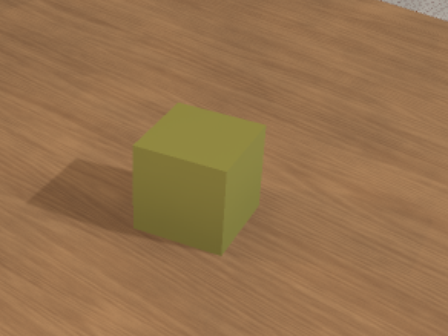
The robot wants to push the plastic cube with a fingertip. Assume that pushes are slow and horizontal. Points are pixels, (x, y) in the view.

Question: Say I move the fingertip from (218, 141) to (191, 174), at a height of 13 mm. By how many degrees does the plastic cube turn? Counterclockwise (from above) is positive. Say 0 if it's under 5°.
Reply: 7
